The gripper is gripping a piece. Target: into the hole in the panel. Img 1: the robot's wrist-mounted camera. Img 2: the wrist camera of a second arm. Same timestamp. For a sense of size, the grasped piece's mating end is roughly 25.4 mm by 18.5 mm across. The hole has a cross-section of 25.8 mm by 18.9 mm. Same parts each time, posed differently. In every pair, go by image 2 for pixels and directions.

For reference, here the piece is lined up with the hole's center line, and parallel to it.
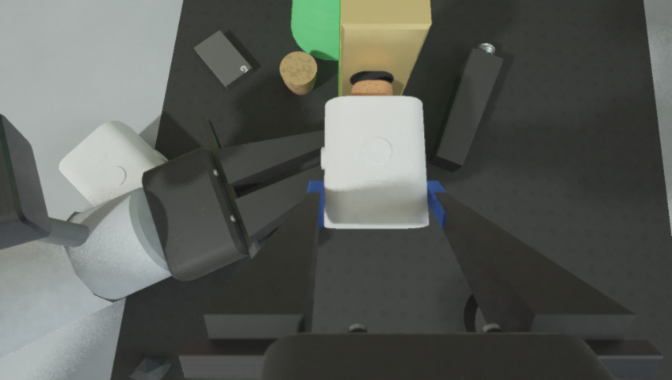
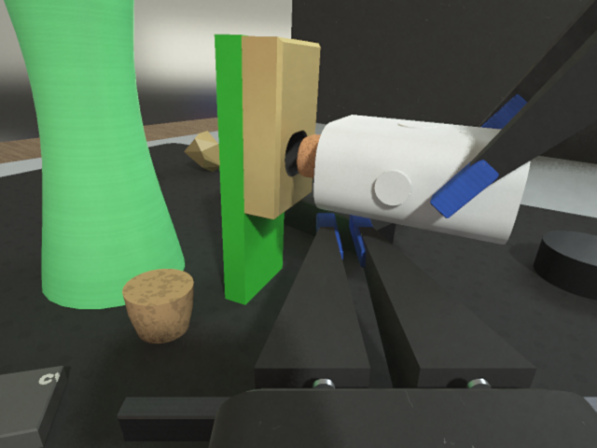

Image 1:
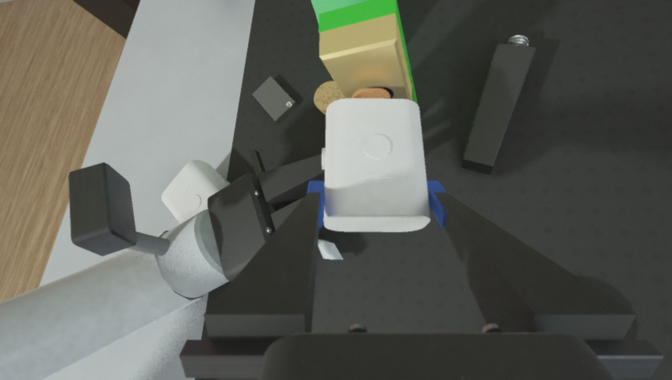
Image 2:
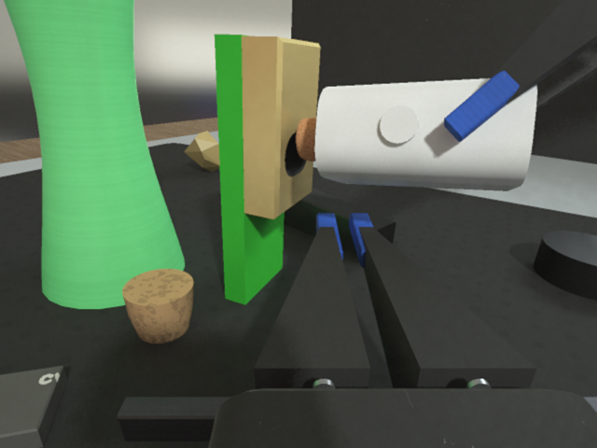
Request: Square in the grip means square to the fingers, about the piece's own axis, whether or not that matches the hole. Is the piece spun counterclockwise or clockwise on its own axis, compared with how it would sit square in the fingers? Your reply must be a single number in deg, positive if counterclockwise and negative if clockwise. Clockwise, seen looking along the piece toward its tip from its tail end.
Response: 0
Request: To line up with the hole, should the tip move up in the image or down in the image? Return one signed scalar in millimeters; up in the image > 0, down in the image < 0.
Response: -7
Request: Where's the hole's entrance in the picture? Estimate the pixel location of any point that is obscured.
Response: (297, 153)

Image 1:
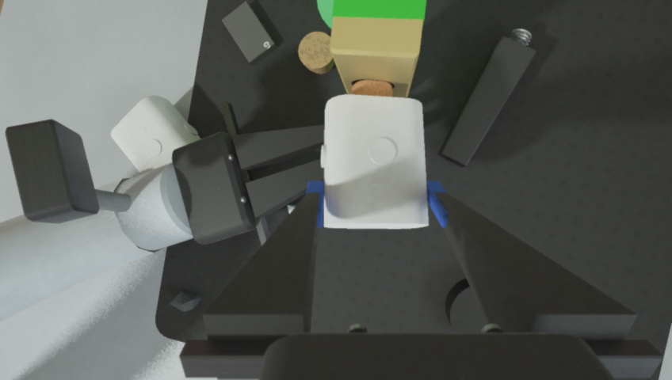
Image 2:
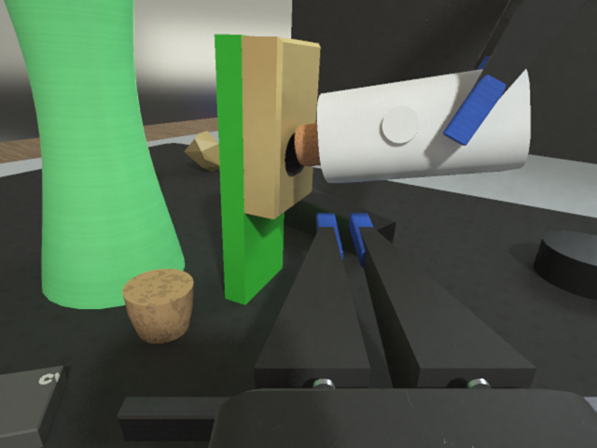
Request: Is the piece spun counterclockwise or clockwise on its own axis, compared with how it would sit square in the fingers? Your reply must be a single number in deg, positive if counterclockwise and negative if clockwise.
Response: -8
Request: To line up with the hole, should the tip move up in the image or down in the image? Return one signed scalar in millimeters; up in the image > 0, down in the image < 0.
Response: -4
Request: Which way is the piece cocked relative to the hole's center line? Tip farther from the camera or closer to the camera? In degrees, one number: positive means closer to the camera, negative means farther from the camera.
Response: 5
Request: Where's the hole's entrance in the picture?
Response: (297, 153)
